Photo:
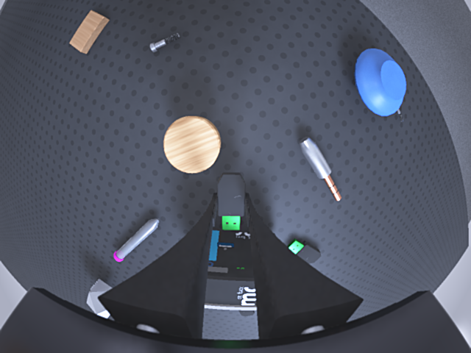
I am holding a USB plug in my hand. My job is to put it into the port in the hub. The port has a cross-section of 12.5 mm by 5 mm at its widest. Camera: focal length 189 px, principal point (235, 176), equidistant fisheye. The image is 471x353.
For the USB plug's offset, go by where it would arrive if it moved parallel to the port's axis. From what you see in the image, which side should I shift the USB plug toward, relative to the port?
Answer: The left
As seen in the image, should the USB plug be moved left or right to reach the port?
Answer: Left
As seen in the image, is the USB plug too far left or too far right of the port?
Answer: Too far right
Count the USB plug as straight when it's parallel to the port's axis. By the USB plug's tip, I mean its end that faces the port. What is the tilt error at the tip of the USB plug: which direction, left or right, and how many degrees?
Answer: Right, 4°
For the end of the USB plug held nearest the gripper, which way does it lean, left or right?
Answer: left
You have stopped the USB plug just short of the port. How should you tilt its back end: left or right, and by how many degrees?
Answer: Right, 4°
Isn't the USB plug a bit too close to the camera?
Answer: Yes
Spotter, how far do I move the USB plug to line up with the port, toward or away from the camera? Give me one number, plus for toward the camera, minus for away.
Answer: -5 mm
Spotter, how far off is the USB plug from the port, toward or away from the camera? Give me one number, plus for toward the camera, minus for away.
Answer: +5 mm
